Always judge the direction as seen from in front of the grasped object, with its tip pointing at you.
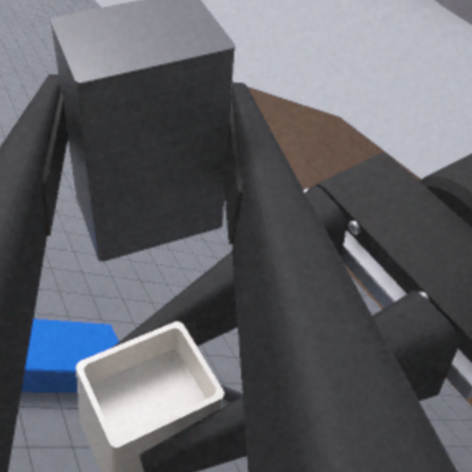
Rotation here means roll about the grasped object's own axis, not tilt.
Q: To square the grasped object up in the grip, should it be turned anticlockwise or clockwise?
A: anticlockwise
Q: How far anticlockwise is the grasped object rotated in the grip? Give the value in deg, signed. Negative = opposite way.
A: -20
